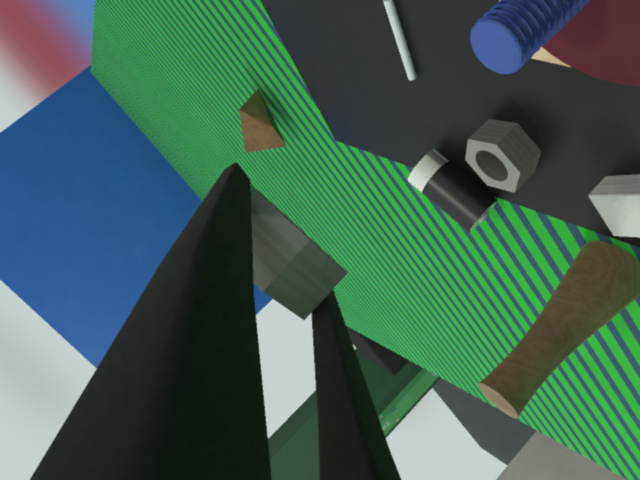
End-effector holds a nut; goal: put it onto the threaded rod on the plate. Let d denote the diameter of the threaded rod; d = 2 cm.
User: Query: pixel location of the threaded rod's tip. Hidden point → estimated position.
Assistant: [494, 48]
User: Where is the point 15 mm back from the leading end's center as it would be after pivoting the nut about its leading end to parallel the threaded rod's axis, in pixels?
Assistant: [257, 264]
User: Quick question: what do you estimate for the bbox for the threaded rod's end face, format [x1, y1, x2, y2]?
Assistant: [470, 22, 519, 73]
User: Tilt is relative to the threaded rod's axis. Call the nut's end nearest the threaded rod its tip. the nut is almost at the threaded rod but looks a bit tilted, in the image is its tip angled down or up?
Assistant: its tip is angled up.
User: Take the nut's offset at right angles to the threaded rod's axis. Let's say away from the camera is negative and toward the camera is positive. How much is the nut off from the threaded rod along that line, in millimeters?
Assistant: +2.4 mm
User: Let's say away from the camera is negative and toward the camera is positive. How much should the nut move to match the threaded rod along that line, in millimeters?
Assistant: -2.4 mm
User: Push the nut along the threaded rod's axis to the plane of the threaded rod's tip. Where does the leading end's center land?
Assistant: [496, 43]
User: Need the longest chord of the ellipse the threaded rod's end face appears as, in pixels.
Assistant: 59 px
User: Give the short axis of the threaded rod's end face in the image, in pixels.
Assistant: 39 px
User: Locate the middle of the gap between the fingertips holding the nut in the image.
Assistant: [281, 229]
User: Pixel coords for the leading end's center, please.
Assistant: [298, 226]
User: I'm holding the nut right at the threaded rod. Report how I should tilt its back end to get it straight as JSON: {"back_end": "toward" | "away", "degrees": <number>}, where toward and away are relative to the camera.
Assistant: {"back_end": "toward", "degrees": 13}
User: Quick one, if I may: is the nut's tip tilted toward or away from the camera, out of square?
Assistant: Toward
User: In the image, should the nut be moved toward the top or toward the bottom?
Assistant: Bottom
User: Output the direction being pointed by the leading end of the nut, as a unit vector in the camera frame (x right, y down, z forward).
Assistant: [0.67, -0.74, 0.00]
